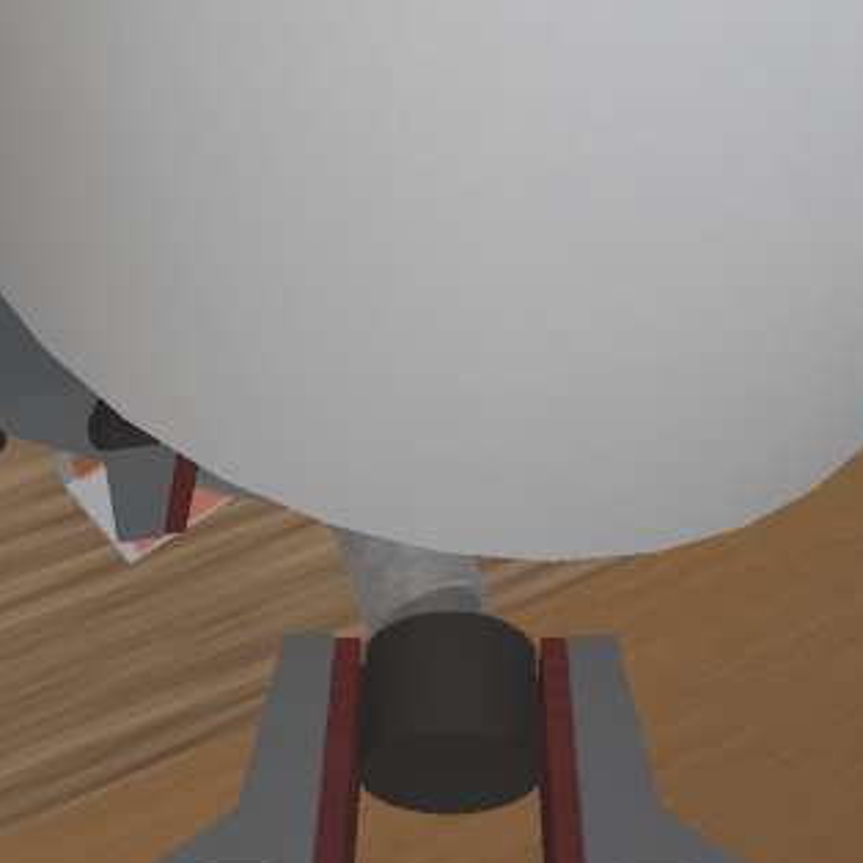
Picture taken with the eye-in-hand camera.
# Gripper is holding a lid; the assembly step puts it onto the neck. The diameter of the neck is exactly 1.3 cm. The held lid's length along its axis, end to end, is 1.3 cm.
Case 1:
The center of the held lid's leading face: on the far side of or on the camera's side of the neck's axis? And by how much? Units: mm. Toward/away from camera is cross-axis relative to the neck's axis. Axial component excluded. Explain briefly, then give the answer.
Leading end at (450, 656), neck at (432, 620)
Gap along the axis ≈ 5.3 mm
Pushed straight on, it lands at (432, 612)
Its miss has a component of 7.8 px towards the camera
Scale that way ≈ 4.41 px/mm
Offset = 7.8 / 4.41 = 1.8 mm
Answer: 1.8 mm to the camera's side
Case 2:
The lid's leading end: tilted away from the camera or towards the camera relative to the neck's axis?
Away
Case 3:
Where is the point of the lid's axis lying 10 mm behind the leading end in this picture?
(449, 749)
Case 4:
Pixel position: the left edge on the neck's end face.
(374, 645)
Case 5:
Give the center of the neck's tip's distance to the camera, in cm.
13.8 cm
